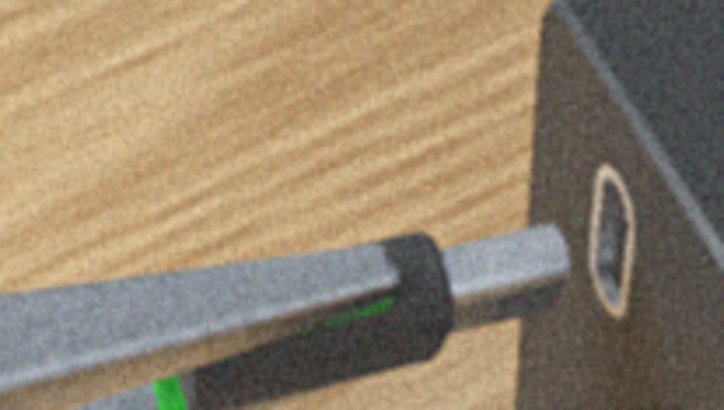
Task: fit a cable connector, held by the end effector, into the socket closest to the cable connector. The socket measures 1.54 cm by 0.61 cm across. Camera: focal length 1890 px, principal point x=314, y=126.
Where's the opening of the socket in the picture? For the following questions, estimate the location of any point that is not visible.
x=611, y=243
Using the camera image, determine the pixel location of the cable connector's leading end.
x=549, y=267
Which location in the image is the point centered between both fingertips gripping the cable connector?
x=368, y=315
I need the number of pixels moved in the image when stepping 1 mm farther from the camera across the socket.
3.5
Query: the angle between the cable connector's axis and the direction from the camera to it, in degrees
74 deg
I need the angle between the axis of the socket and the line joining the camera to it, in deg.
71 deg
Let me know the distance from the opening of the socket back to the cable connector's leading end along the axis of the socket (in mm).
6.7 mm
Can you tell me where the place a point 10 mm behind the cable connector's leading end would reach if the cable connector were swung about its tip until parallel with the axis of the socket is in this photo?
x=447, y=294
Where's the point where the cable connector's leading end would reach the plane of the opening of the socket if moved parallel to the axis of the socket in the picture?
x=616, y=250
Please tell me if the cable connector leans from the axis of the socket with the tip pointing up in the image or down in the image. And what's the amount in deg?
Down, 1 deg
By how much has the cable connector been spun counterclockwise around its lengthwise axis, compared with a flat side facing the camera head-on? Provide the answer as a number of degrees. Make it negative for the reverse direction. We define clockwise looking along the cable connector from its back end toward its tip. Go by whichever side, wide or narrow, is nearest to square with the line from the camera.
14
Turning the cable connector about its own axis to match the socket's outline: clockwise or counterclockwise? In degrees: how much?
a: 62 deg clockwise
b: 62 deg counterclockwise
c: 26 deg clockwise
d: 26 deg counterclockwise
d
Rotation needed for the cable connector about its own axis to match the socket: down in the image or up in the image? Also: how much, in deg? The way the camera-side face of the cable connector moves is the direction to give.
Up, 26 deg
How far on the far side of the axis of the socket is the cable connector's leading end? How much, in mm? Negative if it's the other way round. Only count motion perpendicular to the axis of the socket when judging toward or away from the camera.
-0.7
